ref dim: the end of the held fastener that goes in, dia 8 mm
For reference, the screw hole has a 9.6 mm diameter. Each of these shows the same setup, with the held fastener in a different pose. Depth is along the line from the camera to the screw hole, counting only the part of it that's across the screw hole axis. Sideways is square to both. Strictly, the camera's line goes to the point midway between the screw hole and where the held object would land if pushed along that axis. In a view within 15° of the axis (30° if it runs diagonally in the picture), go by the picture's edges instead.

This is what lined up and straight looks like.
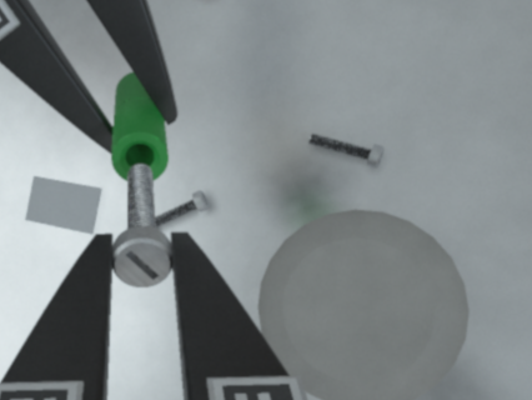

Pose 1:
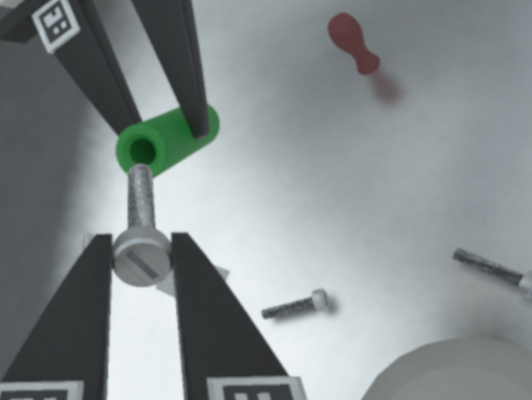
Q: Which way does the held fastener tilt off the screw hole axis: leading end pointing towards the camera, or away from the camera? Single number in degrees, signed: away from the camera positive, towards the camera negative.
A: 14.2
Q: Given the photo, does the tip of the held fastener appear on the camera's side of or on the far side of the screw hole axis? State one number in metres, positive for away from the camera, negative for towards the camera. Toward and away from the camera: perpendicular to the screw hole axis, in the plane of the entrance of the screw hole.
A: -0.003
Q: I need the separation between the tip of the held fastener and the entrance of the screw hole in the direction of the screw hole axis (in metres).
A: 0.012 m

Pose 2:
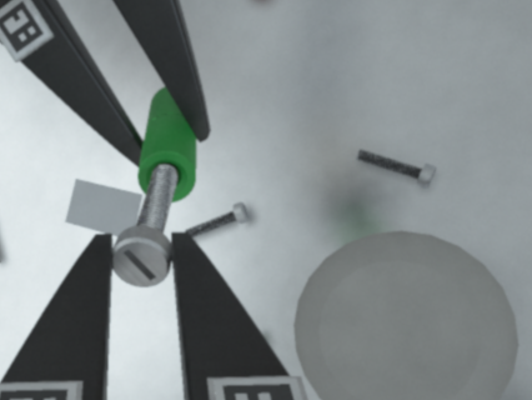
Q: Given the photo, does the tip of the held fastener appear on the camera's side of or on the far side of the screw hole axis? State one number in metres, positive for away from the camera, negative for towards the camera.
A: -0.003
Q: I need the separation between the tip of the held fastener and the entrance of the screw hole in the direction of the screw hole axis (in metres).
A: 0.003 m

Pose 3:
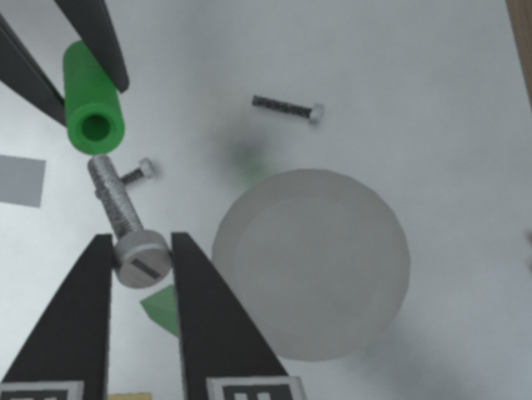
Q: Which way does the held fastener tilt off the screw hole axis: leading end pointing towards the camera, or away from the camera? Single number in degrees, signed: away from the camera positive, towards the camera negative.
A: -5.4
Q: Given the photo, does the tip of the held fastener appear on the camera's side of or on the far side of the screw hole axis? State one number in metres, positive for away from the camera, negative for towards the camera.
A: 0.004
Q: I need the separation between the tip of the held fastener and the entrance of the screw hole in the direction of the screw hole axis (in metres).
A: 0.015 m

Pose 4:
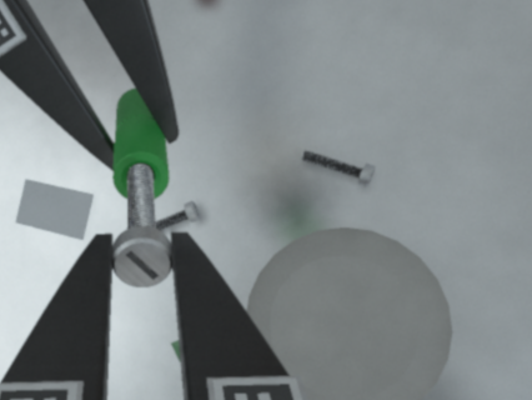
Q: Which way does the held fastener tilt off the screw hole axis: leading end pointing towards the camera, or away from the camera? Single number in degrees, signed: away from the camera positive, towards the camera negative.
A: 0.0
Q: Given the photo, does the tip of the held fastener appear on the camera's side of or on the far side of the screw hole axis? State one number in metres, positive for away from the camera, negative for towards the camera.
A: -0.006
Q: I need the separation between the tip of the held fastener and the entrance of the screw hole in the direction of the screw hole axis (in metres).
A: 0.009 m

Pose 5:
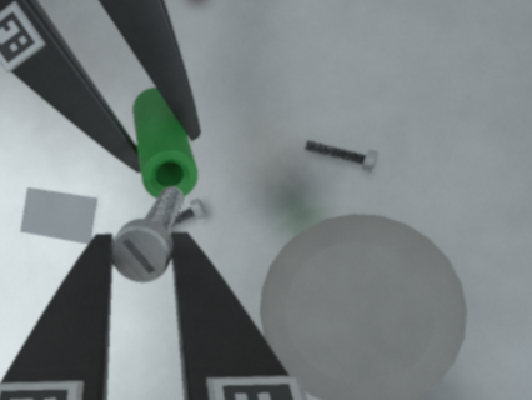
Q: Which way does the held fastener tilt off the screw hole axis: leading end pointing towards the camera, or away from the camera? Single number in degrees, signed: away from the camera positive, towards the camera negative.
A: 15.2
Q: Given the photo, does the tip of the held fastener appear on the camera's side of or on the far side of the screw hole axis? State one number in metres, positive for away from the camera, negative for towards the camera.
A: 0.002
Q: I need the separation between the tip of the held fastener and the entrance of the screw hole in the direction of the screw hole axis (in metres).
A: 0.011 m

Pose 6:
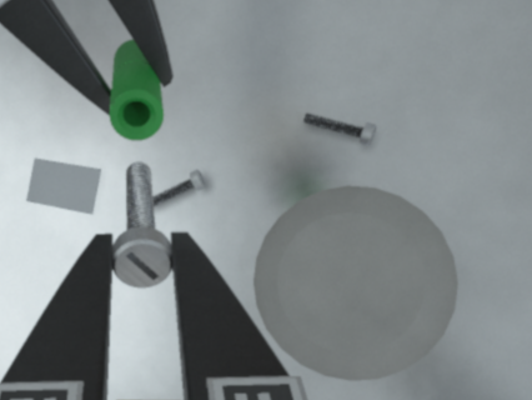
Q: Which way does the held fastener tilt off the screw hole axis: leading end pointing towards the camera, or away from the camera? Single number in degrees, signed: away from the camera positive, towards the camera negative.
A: -1.2
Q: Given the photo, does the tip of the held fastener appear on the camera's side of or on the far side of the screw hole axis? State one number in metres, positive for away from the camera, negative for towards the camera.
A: 0.007
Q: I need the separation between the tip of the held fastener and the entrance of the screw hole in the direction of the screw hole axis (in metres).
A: 0.029 m
